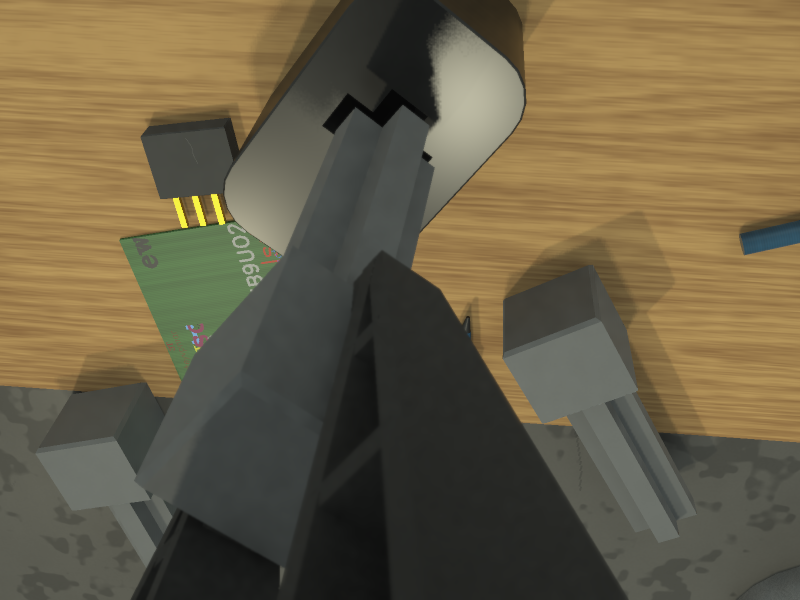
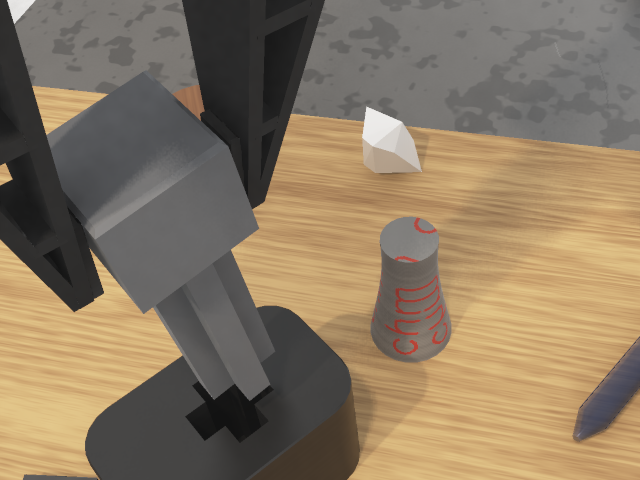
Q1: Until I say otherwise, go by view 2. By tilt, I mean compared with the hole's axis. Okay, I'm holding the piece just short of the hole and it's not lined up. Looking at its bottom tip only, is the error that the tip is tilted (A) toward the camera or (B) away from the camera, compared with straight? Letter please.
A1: B

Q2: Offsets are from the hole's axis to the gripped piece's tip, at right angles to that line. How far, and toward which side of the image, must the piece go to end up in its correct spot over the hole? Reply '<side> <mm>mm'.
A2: left 4.5mm

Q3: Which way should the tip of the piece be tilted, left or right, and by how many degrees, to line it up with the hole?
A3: Left, 5 degrees

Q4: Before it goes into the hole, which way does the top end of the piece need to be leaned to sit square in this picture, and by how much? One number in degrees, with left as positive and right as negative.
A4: -5°

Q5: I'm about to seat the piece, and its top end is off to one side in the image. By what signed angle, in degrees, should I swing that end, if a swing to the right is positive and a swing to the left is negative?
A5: 5°

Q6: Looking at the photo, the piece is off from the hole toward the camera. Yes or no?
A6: No
